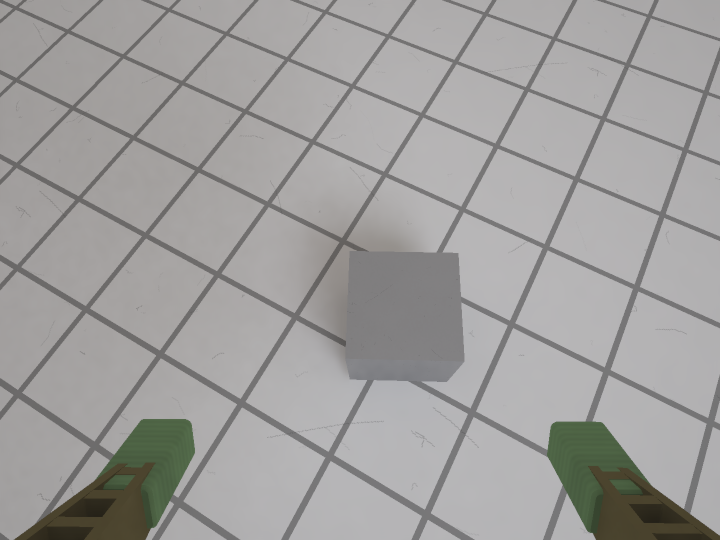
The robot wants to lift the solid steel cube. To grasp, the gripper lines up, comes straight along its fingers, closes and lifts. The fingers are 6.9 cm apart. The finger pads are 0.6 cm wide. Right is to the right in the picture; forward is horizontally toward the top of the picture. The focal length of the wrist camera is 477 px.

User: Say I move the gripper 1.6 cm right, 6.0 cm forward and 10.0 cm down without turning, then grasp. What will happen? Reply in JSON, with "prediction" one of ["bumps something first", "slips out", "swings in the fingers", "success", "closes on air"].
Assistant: {"prediction": "success"}

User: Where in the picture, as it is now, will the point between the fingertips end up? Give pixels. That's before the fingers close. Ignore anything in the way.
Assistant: [404, 307]

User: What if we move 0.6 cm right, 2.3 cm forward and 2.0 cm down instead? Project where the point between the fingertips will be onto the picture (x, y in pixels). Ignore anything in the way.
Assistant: [393, 344]

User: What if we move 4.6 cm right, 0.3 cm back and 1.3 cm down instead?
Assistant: [583, 454]

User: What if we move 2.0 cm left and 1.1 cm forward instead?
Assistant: [271, 380]
